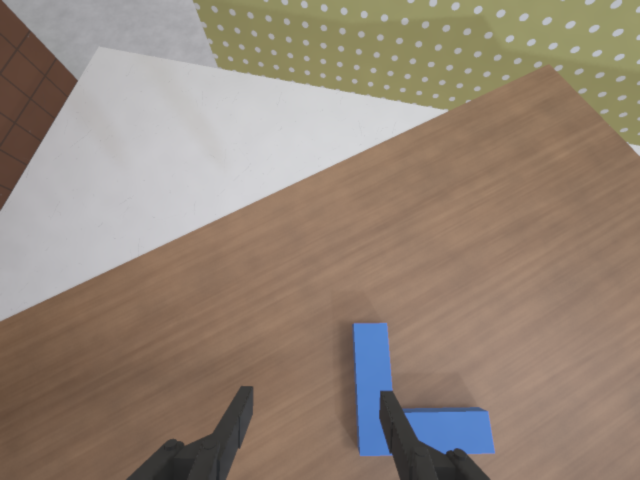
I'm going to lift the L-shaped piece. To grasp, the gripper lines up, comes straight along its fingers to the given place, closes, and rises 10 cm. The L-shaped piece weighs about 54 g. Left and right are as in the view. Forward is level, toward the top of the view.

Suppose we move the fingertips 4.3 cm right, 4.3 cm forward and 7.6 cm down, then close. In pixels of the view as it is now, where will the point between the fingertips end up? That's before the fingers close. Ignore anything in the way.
(368, 324)

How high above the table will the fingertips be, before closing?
0.8 cm

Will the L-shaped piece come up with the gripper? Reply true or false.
true

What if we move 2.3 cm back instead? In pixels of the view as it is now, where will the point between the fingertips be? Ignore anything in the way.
(316, 450)

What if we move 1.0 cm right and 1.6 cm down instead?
(333, 396)

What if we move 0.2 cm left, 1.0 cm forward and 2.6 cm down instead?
(314, 375)

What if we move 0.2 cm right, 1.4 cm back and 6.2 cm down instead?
(319, 404)

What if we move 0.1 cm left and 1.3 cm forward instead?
(314, 376)

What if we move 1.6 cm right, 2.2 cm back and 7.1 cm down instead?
(338, 413)
